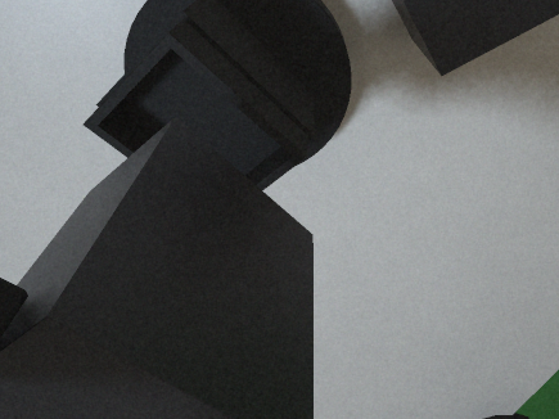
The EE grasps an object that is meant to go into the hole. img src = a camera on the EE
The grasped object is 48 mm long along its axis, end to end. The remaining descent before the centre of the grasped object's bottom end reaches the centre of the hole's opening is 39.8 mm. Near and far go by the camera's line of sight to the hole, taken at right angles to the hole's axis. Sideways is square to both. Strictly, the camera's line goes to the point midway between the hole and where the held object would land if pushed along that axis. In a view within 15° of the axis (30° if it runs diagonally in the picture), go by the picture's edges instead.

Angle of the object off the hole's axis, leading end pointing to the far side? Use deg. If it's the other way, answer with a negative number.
-1
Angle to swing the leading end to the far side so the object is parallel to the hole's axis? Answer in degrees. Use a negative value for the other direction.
+1
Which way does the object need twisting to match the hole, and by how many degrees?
Counterclockwise, 2°
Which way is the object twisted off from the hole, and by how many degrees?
Clockwise, 2°
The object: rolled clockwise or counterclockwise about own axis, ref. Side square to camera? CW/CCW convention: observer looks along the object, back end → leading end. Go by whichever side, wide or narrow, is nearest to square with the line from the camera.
Clockwise
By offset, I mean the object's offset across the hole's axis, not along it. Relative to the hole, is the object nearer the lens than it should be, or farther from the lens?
Nearer
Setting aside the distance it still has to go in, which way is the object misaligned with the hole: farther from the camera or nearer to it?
Nearer
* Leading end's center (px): (204, 213)
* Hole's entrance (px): (196, 141)
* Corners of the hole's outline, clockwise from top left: (170, 48), (292, 156), (217, 215), (97, 125)
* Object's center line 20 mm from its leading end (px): (181, 279)
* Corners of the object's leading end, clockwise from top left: (90, 190), (176, 115), (313, 234), (226, 287)
